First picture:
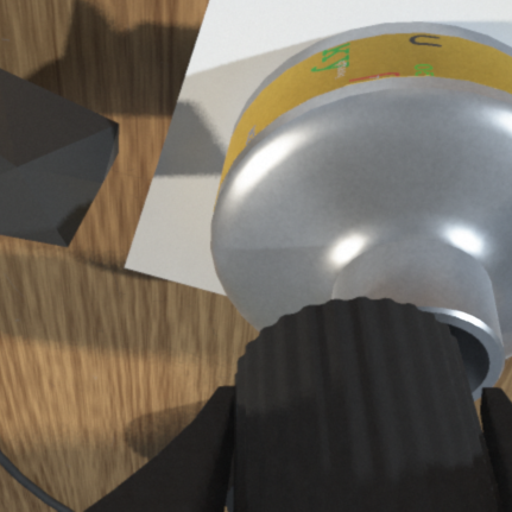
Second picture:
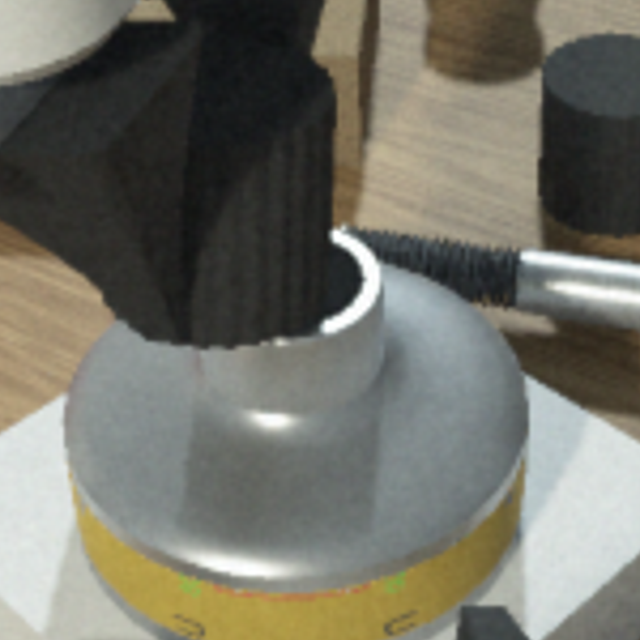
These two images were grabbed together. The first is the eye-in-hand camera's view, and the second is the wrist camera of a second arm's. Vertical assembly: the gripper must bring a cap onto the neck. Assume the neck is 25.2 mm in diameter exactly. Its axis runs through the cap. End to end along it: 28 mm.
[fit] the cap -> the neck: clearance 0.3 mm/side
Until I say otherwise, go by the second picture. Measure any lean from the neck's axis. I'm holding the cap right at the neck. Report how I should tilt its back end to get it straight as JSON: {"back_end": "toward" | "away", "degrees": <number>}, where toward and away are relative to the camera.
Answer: {"back_end": "toward", "degrees": 5.8}
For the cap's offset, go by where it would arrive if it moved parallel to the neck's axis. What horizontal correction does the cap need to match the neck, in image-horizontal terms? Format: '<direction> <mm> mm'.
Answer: right 9.8 mm
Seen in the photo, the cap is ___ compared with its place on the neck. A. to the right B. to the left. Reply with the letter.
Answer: B
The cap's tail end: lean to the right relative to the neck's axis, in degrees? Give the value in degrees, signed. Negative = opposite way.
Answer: 3.7
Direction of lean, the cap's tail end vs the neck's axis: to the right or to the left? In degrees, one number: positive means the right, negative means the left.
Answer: 3.7
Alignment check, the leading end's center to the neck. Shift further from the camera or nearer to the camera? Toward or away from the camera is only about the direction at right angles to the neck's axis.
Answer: Further
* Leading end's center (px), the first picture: [348, 372]
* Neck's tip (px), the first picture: [417, 367]
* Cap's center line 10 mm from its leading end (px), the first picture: [357, 441]
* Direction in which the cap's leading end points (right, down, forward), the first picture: [-0.11, -0.62, 0.77]
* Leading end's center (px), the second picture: [214, 282]
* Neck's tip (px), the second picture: [288, 279]
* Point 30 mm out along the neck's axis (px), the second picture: [278, 93]
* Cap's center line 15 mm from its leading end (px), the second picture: [214, 182]
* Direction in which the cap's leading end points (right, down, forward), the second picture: [0.02, 0.89, 0.46]
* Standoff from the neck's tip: 5.3 mm
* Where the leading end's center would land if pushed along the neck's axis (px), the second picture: [217, 313]
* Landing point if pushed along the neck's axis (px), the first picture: [349, 340]
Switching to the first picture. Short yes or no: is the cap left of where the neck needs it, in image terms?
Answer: Yes
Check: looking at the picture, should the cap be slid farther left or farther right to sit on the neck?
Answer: Farther right
